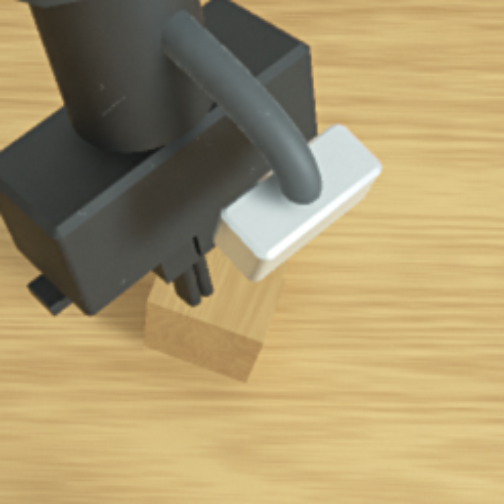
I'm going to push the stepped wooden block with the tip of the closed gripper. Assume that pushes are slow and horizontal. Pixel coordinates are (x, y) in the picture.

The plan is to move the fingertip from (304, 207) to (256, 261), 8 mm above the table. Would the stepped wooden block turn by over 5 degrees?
No
